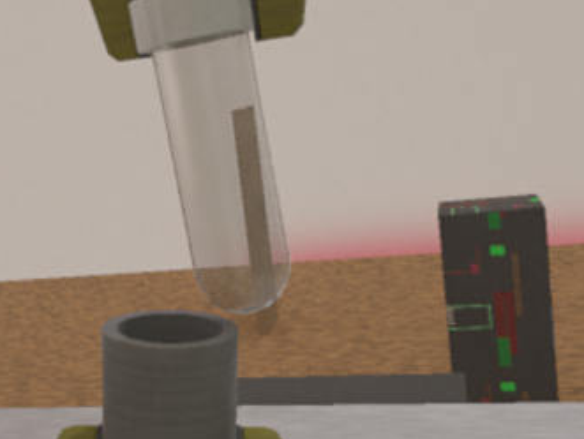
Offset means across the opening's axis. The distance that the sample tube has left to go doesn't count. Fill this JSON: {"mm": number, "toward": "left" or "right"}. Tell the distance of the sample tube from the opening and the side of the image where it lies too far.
{"mm": 14.6, "toward": "right"}
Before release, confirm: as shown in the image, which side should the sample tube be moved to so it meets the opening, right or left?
Left
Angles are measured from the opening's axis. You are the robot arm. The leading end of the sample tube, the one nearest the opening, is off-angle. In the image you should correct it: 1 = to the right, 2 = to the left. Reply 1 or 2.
2
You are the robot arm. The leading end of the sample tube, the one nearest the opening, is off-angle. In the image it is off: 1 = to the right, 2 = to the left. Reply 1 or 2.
1
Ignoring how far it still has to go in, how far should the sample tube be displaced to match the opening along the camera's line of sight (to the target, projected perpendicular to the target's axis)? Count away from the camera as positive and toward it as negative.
-5.6 mm
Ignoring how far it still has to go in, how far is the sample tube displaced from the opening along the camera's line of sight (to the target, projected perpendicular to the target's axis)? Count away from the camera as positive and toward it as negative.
+5.6 mm
